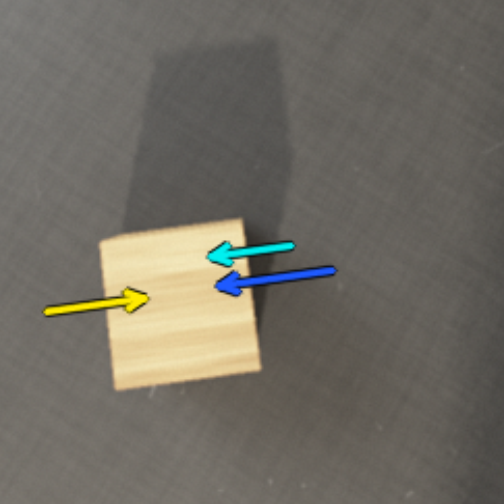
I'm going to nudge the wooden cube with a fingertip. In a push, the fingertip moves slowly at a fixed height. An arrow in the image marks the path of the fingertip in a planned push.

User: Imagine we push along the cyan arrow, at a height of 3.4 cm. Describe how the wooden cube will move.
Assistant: It slides, and turns counterclockwise by about 15° (seen from above).

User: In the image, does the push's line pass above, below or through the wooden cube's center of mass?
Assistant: Above it

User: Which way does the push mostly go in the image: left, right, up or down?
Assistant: left

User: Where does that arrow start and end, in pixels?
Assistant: From (291, 245) to (212, 256)
